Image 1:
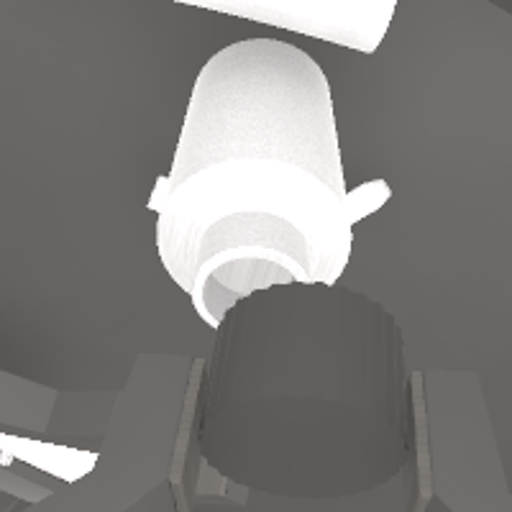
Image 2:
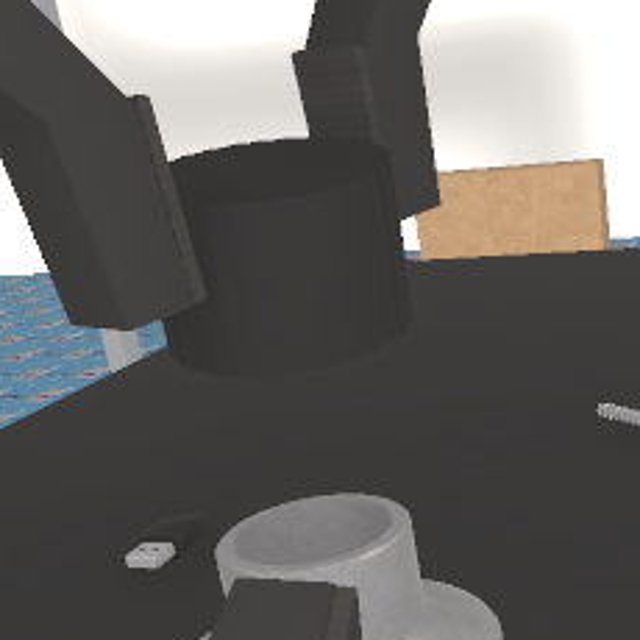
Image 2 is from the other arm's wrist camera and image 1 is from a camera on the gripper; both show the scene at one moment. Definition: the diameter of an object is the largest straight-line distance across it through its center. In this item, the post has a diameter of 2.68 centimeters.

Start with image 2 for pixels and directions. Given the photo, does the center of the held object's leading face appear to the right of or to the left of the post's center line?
right
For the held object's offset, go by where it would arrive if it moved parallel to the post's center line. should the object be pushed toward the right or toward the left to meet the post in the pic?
toward the left
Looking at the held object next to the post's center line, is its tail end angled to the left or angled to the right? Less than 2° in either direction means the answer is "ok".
ok
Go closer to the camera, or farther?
Closer.
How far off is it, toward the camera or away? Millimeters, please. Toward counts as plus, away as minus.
-15.0 mm
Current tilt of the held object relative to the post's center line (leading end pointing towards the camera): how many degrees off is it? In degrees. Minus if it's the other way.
-8
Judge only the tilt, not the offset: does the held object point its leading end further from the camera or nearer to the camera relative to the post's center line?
further
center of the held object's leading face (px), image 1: (309, 346)
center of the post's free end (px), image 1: (251, 296)
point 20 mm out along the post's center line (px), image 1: (248, 363)
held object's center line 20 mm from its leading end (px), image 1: (302, 441)
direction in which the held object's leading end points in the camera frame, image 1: [0.06, -0.75, 0.66]
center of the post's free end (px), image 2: (313, 530)
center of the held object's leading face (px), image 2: (292, 327)
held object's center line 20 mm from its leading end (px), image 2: (265, 187)
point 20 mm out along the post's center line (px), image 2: (285, 391)
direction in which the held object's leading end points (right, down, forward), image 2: [0.07, 0.86, 0.50]
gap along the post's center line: 25.0 mm
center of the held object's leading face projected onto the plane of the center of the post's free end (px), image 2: (323, 489)
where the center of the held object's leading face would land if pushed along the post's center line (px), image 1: (305, 261)
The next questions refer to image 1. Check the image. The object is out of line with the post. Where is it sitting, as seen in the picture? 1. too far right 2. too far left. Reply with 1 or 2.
1
